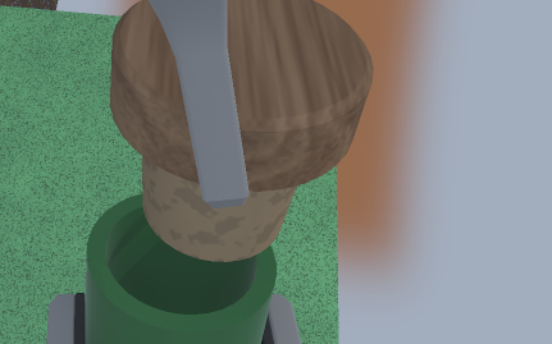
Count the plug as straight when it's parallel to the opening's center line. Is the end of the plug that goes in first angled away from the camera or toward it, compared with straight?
away
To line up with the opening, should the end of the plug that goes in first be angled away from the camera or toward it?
toward
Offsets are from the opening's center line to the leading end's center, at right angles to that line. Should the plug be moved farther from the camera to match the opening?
No
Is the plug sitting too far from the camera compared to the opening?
Yes
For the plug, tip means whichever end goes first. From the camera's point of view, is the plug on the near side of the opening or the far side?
The far side.
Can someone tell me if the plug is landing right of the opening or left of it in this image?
It's landing right of it.
